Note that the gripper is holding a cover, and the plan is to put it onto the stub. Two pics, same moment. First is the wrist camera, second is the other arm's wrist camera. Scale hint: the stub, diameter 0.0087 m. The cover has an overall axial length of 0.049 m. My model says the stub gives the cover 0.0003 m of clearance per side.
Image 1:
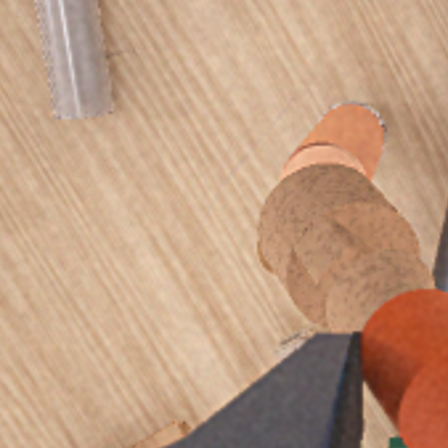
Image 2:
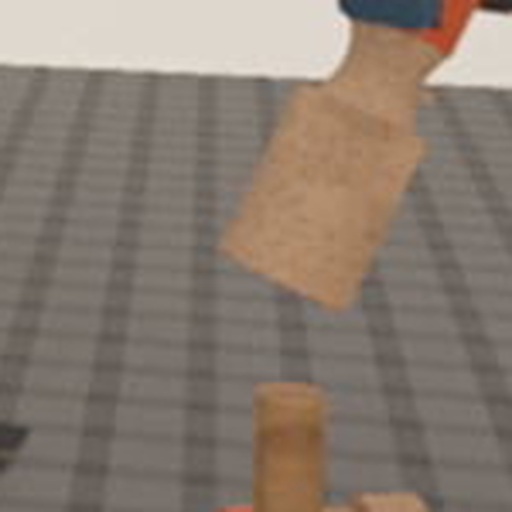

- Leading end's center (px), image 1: [320, 223]
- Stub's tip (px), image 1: [286, 248]
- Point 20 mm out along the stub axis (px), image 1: [267, 281]
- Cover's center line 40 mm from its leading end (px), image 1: [429, 364]
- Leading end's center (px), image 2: [282, 280]
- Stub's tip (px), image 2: [291, 393]
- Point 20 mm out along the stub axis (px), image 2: [296, 240]
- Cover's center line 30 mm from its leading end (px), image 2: [381, 73]
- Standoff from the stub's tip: 12 mm
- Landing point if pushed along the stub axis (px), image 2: [279, 370]
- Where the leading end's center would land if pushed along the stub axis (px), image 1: [328, 207]

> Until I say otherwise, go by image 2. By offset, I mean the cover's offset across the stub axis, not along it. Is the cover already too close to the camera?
No

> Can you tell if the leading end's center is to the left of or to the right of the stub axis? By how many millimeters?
Left, 2 mm

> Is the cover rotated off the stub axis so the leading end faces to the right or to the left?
Left

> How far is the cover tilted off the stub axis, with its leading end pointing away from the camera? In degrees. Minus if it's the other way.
-12

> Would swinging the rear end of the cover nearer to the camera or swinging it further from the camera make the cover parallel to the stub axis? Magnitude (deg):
Nearer, 12°
